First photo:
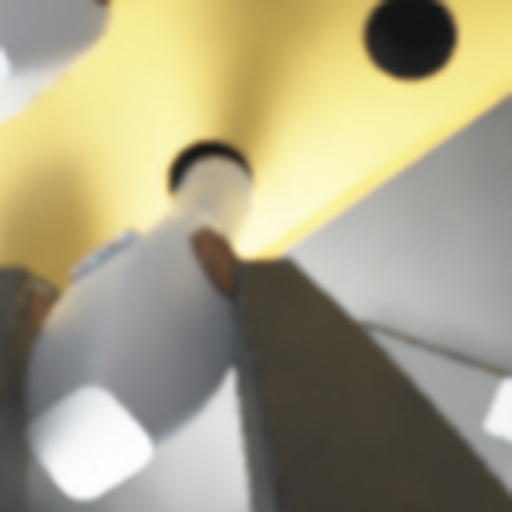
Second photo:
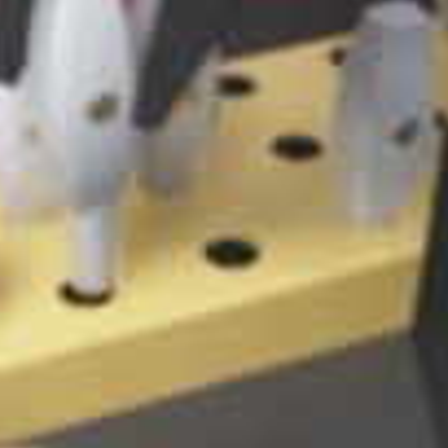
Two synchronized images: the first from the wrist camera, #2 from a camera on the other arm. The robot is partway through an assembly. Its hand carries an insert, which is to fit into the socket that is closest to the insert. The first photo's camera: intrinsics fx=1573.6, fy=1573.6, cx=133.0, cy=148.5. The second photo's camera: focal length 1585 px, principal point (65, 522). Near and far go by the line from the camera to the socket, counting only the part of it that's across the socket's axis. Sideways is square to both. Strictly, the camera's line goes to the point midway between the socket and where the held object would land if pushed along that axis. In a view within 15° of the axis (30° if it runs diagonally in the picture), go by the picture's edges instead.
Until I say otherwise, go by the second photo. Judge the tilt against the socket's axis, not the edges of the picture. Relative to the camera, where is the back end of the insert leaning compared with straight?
Toward the camera
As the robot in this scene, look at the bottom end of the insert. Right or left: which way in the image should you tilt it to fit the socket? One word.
left
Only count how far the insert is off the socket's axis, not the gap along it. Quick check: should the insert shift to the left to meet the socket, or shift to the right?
It should shift to the left.
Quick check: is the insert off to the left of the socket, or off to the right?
It's off to the right.
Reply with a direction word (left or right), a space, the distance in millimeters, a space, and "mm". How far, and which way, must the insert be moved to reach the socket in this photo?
left 1.5 mm
